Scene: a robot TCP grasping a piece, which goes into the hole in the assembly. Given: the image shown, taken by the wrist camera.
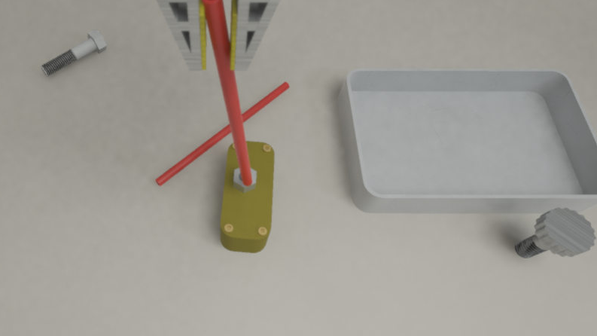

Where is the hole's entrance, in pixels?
(245, 176)
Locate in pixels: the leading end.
(247, 181)
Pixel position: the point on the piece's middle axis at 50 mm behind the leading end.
(239, 140)
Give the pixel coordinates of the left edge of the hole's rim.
(238, 175)
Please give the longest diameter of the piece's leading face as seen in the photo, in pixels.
10 px
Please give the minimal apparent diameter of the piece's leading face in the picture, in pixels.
9 px
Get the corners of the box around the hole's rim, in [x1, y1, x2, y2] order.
[238, 170, 251, 181]
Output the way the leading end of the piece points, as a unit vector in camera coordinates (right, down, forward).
[0.15, 0.32, 0.93]
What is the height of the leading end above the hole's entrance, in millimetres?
7.5 mm
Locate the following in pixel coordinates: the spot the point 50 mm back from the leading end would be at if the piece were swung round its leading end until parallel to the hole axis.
(254, 132)
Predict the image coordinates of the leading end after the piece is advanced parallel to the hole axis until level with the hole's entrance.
(246, 187)
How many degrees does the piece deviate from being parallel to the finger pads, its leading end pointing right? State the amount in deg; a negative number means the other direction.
8
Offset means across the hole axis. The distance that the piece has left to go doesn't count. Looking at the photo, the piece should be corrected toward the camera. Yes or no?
No
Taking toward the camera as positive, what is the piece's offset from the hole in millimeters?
7.6 mm
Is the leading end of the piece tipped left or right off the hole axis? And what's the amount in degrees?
right, 8 degrees
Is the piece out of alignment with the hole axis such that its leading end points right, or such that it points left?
right
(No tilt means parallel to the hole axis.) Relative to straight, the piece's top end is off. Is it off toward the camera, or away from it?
toward
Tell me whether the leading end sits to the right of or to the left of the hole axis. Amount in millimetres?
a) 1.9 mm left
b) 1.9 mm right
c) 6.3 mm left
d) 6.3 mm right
b
